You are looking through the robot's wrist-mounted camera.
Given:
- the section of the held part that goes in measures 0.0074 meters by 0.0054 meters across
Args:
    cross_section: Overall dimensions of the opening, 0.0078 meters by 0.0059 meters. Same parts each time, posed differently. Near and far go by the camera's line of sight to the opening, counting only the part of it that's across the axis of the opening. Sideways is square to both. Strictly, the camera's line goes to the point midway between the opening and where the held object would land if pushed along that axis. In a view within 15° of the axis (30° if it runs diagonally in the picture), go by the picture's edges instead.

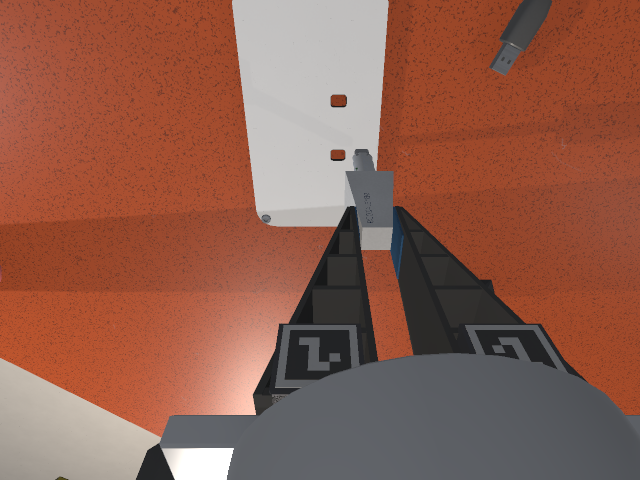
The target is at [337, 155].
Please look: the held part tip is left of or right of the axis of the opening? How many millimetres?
Right, 13 mm
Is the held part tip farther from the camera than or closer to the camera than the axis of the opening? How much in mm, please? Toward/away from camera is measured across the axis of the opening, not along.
Closer, 2 mm
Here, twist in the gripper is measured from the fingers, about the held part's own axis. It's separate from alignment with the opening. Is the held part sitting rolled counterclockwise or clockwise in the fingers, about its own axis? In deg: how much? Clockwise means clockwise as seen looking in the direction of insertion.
0°
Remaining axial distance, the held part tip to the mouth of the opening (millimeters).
7 mm

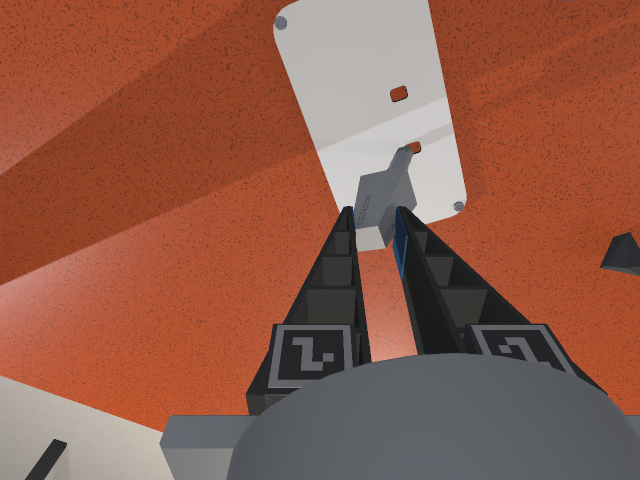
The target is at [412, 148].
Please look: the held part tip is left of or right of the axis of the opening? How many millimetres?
Left, 4 mm
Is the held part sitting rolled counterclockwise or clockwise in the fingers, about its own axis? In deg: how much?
Counterclockwise, 22°
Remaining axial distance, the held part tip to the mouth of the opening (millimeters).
4 mm

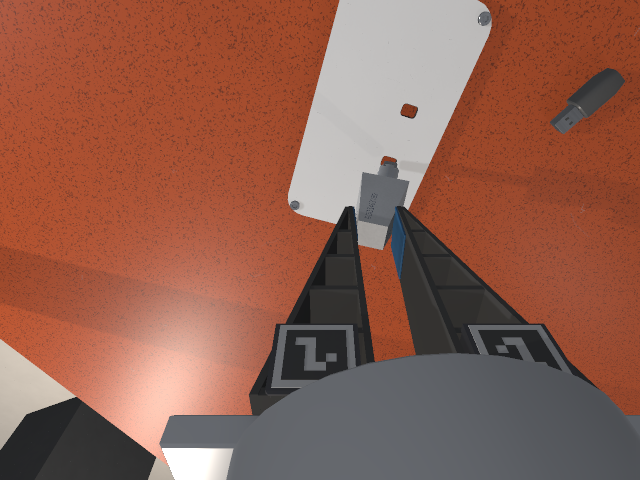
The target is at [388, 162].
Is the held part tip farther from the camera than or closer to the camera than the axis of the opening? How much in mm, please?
0 mm
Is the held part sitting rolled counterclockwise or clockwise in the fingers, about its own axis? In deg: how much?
Clockwise, 7°
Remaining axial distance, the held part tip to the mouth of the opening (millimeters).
6 mm
